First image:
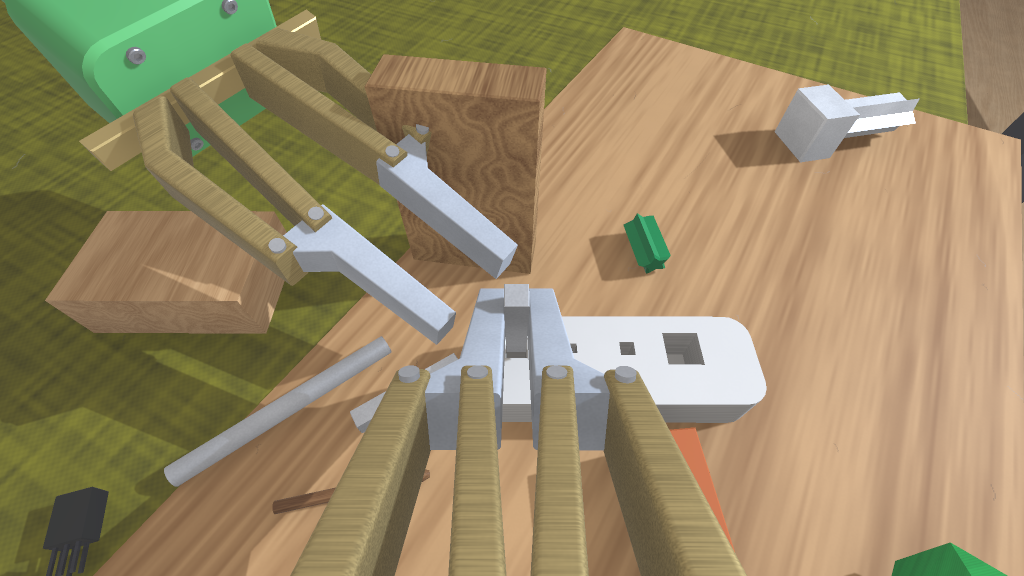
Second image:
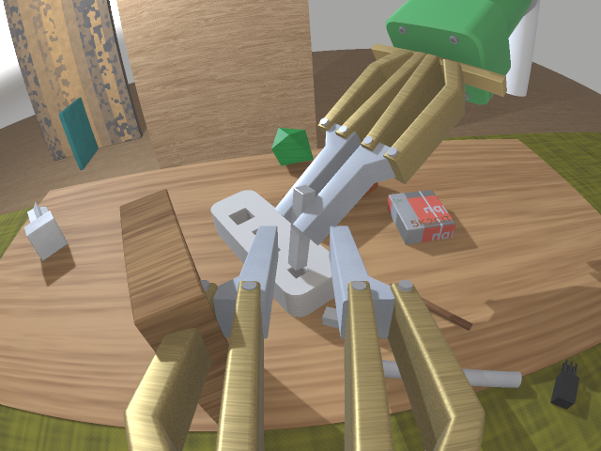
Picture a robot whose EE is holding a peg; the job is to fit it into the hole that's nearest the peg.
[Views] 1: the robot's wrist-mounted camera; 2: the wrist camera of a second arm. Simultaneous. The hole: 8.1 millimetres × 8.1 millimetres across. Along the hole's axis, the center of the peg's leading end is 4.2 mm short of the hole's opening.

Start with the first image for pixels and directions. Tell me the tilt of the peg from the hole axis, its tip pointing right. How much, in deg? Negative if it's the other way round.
0
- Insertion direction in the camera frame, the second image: [0.07, 0.77, 0.63]
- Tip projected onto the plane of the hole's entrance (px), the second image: x=297, y=270
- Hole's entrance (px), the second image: x=297, y=270
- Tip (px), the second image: x=297, y=264
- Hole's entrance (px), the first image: x=516, y=348
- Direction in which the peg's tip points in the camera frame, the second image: [-0.08, 0.83, 0.55]
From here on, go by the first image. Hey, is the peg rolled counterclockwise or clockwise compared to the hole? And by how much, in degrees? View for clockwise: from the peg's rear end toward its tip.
0 degrees
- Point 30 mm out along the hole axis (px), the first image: x=516, y=306
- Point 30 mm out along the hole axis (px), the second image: x=293, y=228
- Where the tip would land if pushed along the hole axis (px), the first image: x=516, y=348
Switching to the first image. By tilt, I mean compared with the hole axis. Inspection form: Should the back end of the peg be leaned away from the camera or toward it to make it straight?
The back end should be leaned 11° away from the camera.
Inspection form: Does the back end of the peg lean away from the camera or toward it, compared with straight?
The back end leans 11° toward the camera.
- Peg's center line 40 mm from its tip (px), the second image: x=303, y=200
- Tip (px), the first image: x=516, y=342
